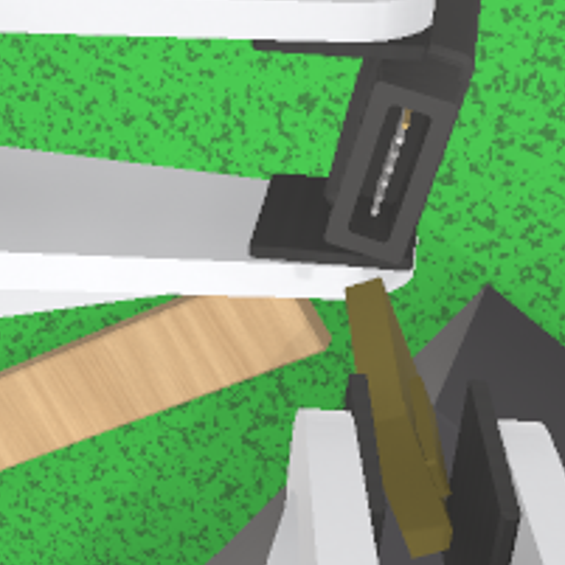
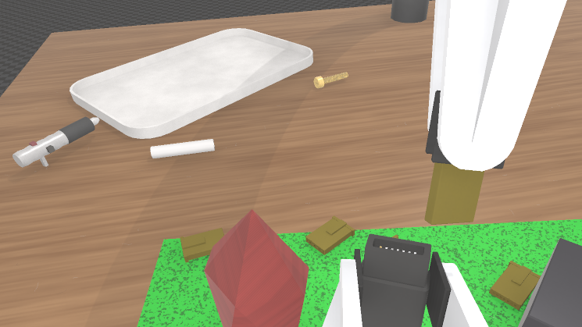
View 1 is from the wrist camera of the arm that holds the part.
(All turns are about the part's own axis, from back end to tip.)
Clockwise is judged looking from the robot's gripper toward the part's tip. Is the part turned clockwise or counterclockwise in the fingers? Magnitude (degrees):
Counterclockwise, 24°
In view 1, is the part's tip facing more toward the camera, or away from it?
Away
